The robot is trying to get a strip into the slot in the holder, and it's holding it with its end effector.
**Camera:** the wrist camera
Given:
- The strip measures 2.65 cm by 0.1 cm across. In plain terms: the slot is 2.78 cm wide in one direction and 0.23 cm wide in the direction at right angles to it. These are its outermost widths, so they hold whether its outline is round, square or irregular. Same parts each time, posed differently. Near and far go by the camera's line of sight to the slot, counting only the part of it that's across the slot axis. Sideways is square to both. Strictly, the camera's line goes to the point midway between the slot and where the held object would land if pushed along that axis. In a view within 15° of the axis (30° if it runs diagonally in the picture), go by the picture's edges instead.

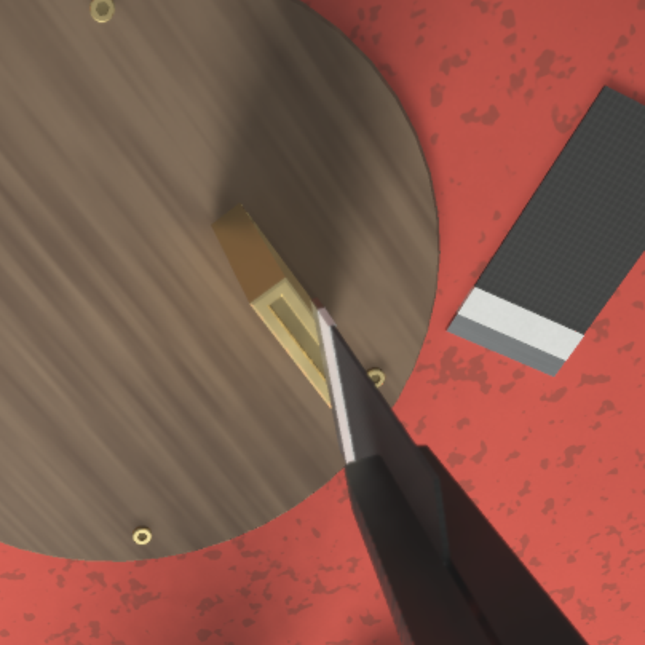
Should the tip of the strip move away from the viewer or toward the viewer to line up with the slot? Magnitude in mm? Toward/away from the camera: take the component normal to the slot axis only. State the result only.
3 mm away
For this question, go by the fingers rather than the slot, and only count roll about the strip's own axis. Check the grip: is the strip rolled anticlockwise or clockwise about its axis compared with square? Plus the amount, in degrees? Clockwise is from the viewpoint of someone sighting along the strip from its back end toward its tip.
0 degrees
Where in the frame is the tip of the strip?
(329,378)
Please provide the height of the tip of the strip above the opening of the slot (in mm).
9

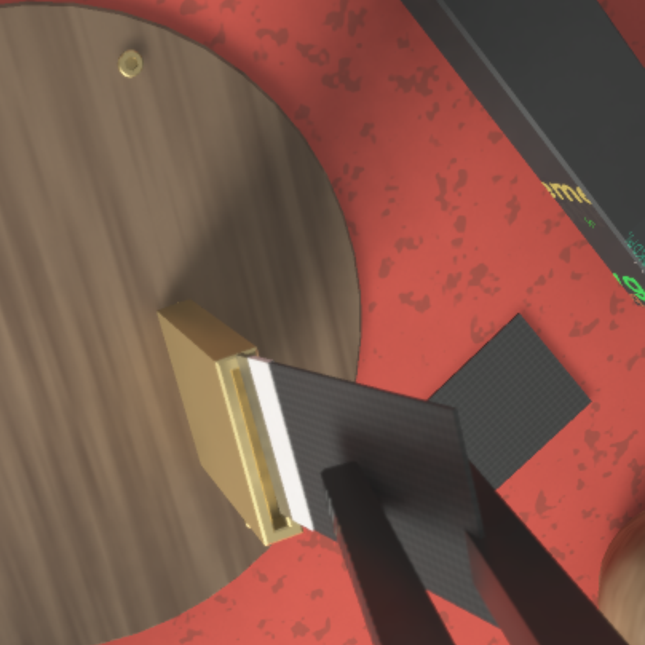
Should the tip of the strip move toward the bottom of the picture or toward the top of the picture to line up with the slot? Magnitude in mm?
3 mm down
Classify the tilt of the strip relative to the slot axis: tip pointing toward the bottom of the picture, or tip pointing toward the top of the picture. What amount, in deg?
6 degrees down
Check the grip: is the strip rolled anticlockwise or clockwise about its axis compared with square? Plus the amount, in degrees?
2 degrees anticlockwise
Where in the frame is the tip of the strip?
(261,435)
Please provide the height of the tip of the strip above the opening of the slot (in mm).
1

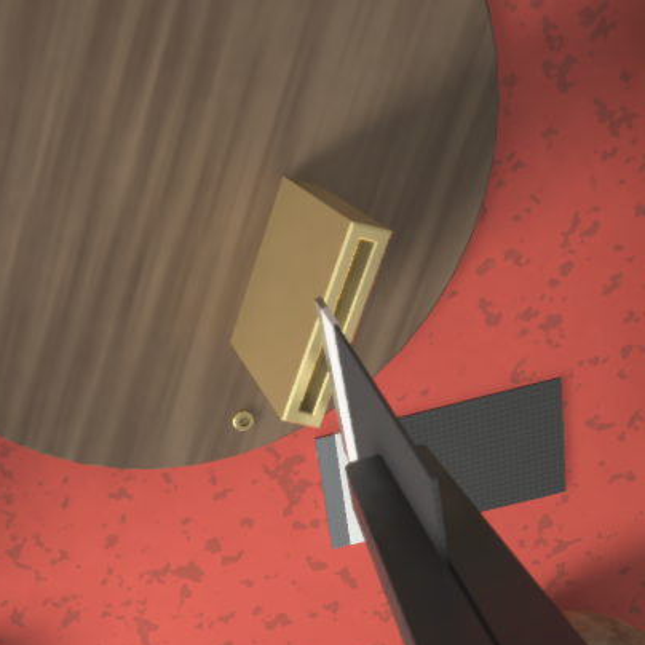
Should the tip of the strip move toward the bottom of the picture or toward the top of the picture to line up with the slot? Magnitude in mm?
6 mm up
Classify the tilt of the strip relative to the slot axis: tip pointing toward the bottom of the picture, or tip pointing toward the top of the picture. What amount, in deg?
6 degrees up
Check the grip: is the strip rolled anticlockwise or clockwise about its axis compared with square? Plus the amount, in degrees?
0 degrees
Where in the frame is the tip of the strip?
(333,377)
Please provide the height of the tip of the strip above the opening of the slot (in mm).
5

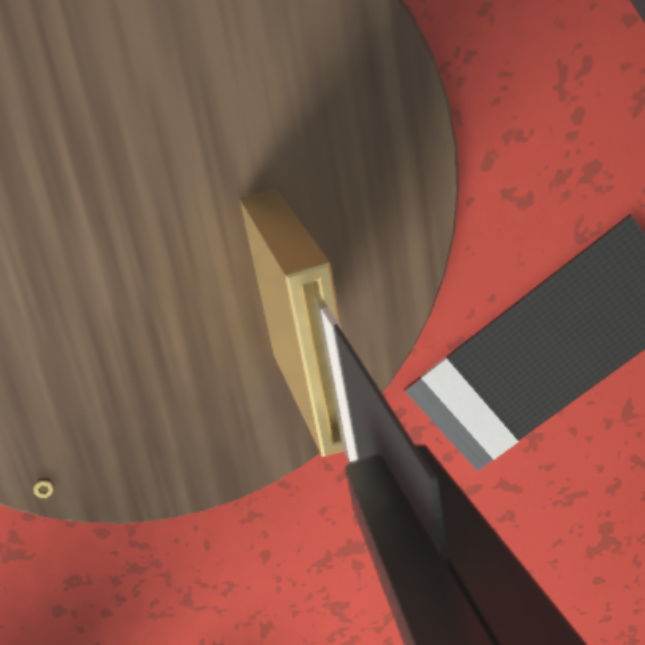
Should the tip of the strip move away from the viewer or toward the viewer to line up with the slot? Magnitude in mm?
0 mm
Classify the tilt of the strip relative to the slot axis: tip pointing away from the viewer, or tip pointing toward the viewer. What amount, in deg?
0 degrees
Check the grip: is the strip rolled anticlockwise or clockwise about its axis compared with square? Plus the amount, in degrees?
0 degrees
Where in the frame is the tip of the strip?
(333,377)
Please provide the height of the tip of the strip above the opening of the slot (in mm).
4

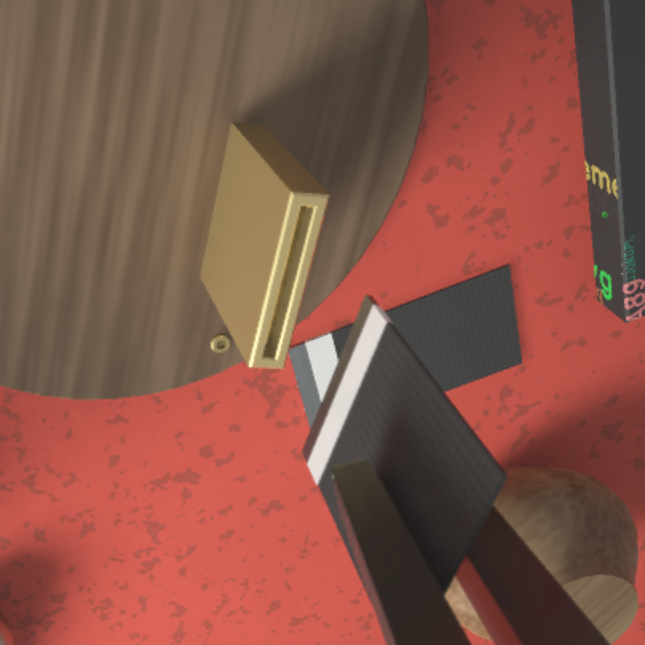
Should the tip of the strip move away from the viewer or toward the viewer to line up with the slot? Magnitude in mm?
2 mm toward
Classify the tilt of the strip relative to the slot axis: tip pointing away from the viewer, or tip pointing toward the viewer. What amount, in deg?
6 degrees away
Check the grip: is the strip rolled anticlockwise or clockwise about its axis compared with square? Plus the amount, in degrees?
31 degrees clockwise
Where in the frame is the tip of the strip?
(335,376)
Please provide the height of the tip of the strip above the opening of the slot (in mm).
27

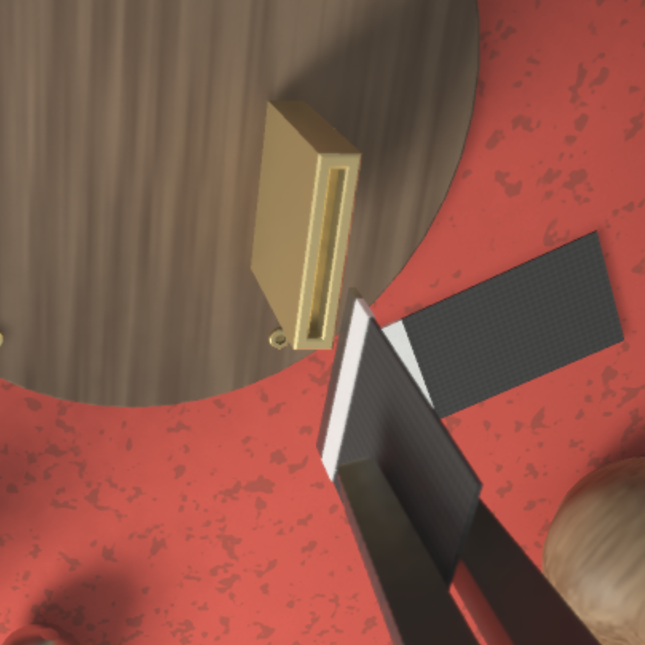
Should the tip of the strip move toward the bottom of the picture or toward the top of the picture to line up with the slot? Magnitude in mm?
11 mm up
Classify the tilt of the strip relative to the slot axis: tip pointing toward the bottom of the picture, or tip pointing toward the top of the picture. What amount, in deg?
2 degrees up
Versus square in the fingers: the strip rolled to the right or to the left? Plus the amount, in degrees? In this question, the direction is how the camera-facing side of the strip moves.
20 degrees right
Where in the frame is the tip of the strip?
(334,370)
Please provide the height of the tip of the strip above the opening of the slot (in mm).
18

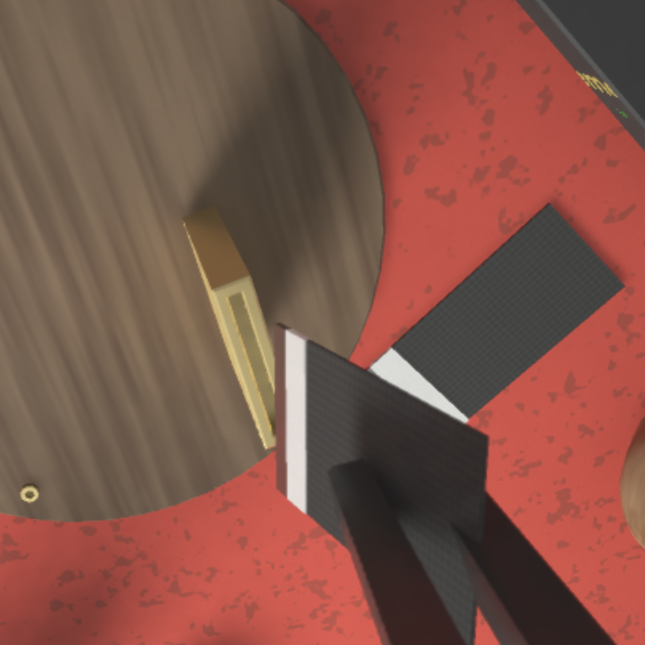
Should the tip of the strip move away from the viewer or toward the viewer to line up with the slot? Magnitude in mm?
3 mm away
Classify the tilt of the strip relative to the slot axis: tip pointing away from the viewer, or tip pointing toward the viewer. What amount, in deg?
2 degrees away
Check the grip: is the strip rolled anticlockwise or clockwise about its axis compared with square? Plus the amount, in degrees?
12 degrees clockwise
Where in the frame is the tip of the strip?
(278,408)
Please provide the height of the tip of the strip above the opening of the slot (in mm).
21

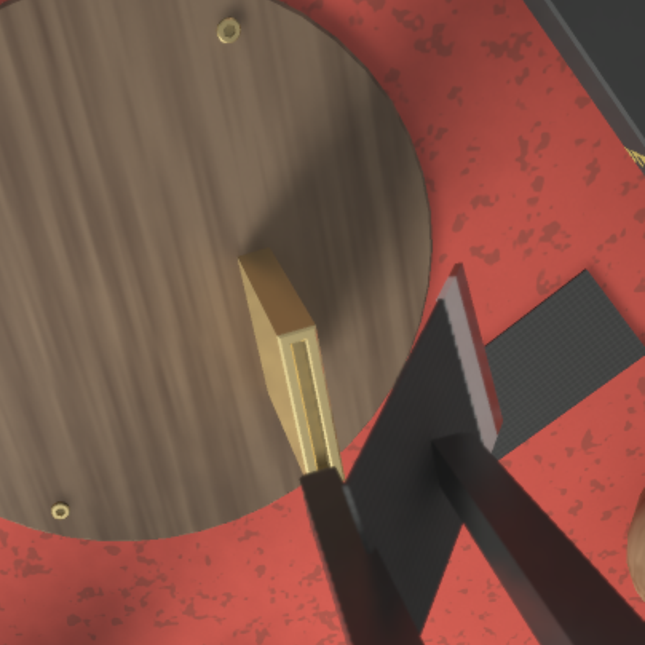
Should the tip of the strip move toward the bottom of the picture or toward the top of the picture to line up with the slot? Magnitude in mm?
24 mm down
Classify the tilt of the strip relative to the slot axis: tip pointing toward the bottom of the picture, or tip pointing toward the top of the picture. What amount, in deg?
11 degrees up
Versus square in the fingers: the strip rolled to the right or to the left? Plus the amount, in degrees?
8 degrees left
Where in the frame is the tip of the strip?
(479,345)
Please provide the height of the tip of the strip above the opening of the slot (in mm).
25
